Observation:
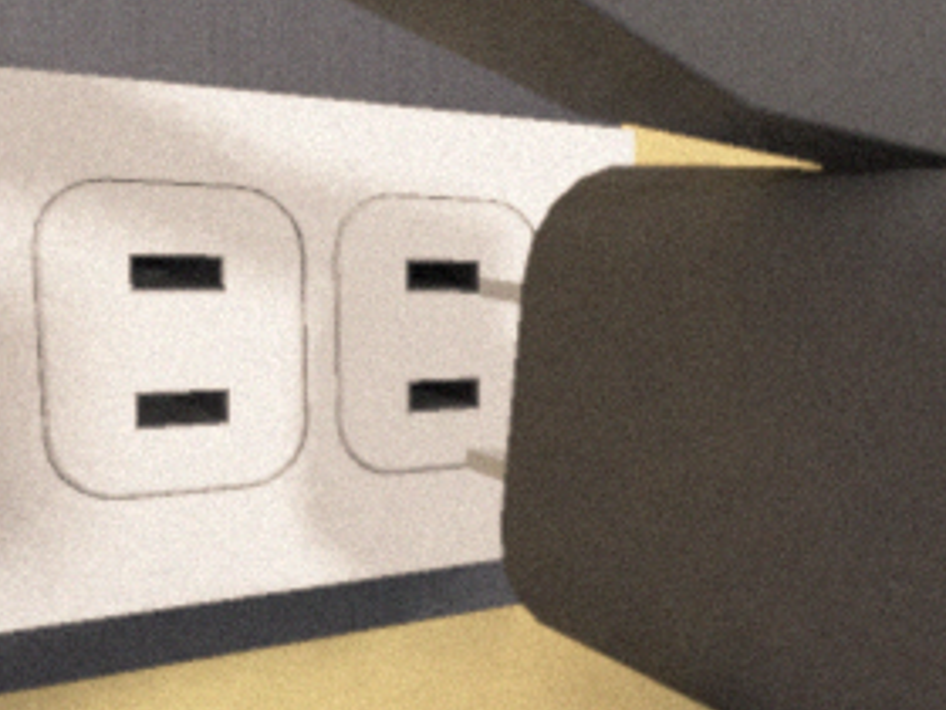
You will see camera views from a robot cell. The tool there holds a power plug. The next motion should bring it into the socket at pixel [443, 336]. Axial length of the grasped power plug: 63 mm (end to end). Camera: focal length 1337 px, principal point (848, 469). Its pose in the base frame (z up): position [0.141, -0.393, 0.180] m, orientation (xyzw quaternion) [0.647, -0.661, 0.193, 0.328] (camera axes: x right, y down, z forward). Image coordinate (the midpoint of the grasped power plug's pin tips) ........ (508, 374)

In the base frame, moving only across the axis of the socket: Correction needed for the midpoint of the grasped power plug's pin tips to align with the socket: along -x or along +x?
-x
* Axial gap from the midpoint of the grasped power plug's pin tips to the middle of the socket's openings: 43 mm
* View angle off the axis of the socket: 27 degrees
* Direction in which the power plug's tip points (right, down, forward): [-0.68, -0.18, 0.71]

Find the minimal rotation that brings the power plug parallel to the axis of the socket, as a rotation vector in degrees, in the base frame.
[0, 0, 0]
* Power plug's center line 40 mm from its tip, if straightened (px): (876, 461)
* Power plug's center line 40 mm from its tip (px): (872, 465)

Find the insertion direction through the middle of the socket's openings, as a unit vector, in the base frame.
[0.00, 0.00, -1.00]

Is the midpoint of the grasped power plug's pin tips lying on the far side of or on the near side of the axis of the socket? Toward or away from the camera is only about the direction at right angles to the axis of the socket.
Near side

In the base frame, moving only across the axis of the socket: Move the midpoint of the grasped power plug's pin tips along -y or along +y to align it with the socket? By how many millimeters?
-y, 16 mm
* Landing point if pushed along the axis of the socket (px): (289, 323)
